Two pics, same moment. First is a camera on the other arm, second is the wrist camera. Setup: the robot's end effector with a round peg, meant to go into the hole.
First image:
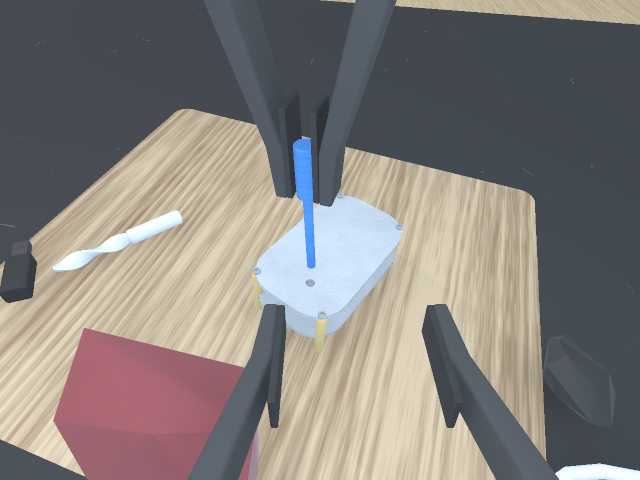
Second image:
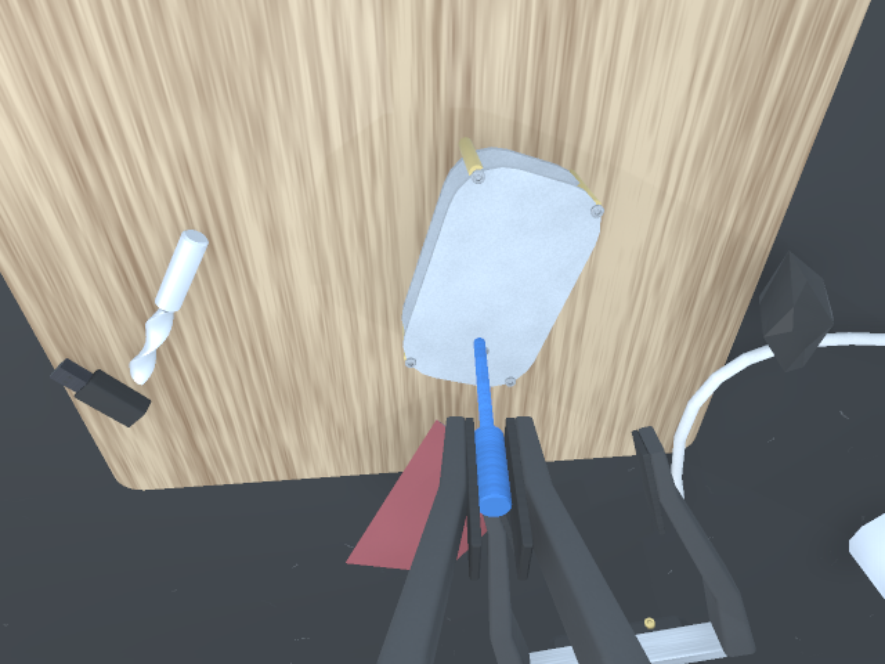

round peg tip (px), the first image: [311, 265]
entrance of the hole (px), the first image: [310, 283]
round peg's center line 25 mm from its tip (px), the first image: [309, 230]
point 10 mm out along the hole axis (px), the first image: [311, 270]
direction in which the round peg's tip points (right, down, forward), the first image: [0.02, 0.70, 0.72]
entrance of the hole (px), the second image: [483, 351]
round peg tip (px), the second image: [479, 342]
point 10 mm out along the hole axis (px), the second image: [487, 368]
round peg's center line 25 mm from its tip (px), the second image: [483, 388]
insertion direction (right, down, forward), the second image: [-0.09, -0.59, 0.80]
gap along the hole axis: 4 mm
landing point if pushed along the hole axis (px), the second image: [477, 335]
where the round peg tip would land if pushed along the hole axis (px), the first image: [310, 270]
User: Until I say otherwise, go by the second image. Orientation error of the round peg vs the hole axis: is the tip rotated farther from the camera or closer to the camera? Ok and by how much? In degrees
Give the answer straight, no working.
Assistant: 1.3 deg farther
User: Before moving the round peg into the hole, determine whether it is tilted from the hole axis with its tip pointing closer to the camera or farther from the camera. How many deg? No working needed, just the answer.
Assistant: 1.3 deg farther
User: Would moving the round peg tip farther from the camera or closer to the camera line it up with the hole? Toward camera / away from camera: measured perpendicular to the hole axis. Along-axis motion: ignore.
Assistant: farther
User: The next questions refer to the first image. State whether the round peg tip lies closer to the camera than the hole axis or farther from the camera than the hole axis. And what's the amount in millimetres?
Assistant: 8 mm farther
